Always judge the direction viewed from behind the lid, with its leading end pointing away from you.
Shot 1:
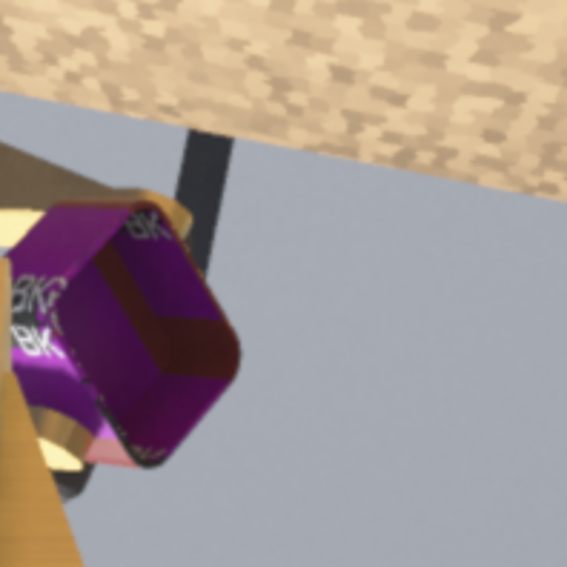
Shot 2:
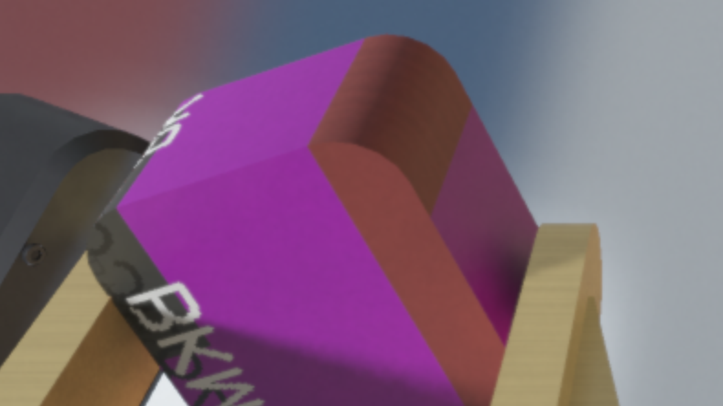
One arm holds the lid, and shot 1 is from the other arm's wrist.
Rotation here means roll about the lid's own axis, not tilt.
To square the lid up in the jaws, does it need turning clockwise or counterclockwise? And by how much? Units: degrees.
Clockwise, 20 degrees

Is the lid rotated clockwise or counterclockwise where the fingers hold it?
Counterclockwise
